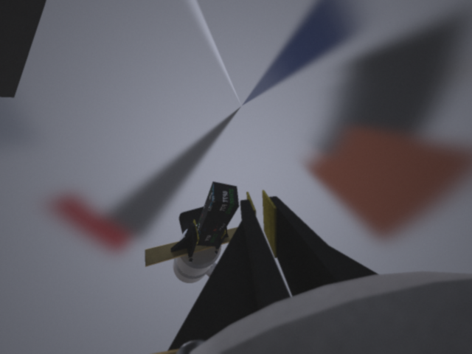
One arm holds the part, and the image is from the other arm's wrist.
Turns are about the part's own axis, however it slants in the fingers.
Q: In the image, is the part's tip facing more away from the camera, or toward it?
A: Toward

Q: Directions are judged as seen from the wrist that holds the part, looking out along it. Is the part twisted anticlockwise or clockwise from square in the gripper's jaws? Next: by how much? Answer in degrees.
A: 19° anticlockwise
